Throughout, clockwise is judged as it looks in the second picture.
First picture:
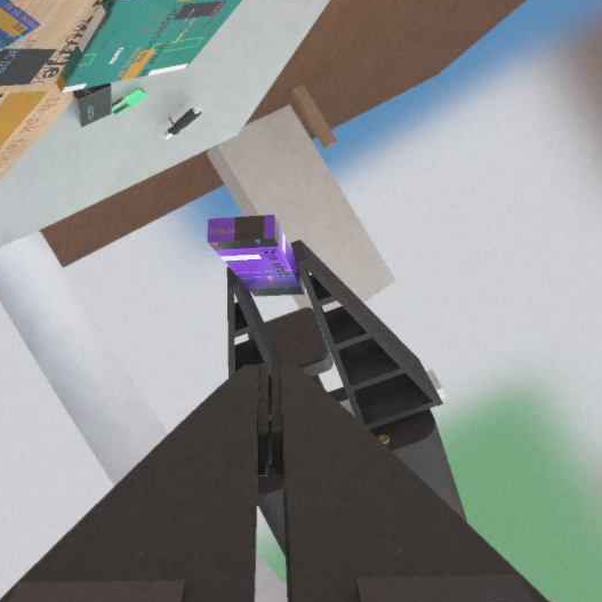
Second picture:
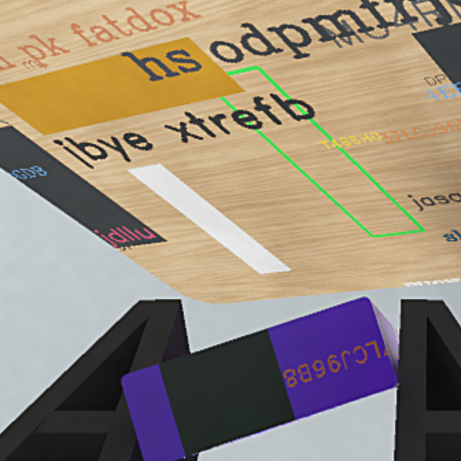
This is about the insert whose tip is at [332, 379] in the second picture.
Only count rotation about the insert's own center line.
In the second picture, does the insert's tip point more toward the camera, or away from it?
Away
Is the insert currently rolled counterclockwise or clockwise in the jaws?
Counterclockwise
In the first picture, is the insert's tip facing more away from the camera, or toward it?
Toward
